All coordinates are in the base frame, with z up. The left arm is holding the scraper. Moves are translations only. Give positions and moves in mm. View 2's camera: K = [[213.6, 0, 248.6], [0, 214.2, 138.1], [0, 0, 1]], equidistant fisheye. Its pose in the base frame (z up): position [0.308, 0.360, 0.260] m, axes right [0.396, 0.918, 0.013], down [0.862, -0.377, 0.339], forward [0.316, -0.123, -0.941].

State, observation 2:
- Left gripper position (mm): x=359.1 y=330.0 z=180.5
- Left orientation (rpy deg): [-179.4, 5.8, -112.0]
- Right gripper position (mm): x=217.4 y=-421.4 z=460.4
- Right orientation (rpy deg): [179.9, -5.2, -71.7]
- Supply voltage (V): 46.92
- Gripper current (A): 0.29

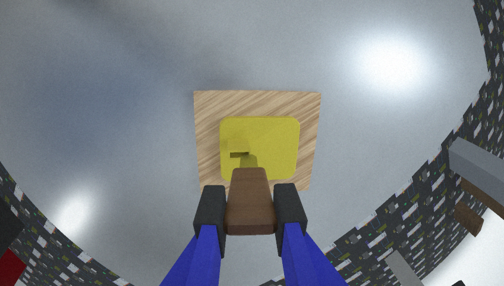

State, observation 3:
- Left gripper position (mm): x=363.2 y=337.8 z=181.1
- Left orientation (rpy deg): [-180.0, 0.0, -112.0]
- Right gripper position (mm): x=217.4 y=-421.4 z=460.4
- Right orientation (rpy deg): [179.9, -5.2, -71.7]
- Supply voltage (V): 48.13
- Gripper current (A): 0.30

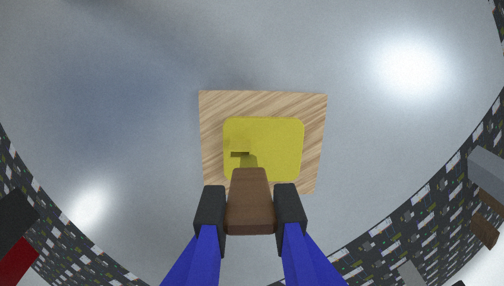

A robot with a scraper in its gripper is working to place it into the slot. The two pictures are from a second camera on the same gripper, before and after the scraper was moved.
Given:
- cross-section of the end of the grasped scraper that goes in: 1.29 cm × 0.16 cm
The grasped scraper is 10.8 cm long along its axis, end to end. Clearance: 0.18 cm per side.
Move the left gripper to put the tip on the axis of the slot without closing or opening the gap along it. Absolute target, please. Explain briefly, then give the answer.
Now at x=363.2 y=337.8 z=181.1
Move by x=-3.0 y=-6.8 z=0.0
x: 363.2 - 3.0 = 360.2
y: 337.8 - 6.8 = 331.0
z: 181.1 + 0.0 = 181.1
Final answer: x=360.2 y=331.0 z=181.1

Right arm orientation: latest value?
[179.9, -5.2, -71.7]

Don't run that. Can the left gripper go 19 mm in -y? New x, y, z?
x=363.2 y=318.8 z=181.1
